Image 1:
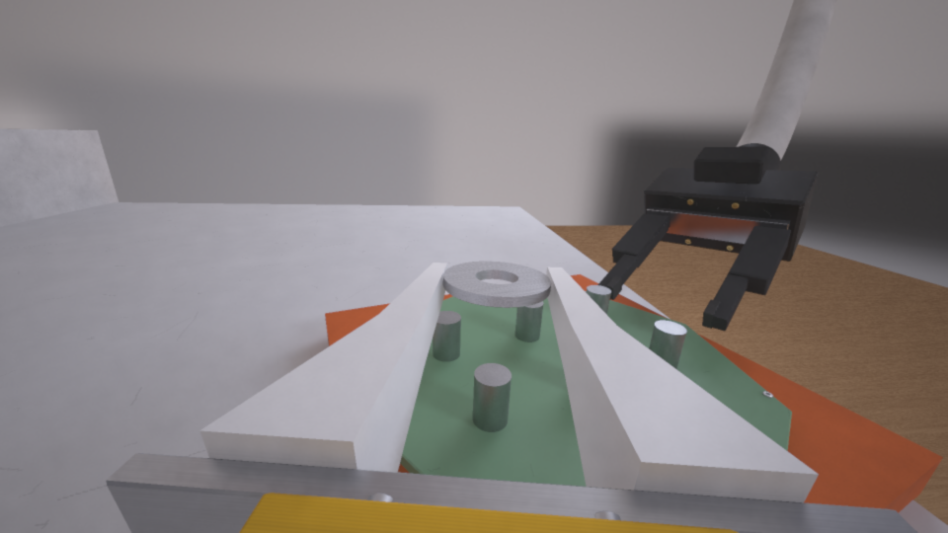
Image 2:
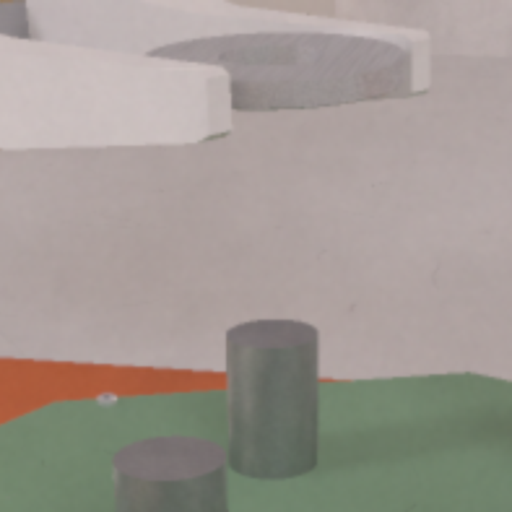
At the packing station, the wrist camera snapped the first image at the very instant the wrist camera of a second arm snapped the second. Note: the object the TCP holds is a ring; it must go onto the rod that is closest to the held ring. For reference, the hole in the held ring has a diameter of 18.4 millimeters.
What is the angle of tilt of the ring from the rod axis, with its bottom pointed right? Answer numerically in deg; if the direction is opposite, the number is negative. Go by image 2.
-1
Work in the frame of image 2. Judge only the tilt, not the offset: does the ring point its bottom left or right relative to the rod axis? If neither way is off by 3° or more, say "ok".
ok
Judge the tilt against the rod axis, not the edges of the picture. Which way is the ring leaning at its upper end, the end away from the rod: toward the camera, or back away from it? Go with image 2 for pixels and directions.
Toward the camera
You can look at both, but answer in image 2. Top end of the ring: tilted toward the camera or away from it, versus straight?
Toward
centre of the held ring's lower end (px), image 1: (496, 286)
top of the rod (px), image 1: (492, 374)
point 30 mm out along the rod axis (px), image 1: (496, 317)
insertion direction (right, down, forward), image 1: [-0.03, 0.94, 0.34]
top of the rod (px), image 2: (271, 333)
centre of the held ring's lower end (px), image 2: (271, 81)
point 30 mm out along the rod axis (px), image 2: (269, 170)
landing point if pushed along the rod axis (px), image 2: (274, 332)
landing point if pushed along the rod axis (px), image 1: (490, 374)
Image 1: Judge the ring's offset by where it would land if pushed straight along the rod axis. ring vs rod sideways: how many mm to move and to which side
0.9 mm, right
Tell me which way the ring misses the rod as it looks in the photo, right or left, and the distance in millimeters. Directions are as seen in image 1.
Left, 0.9 millimeters
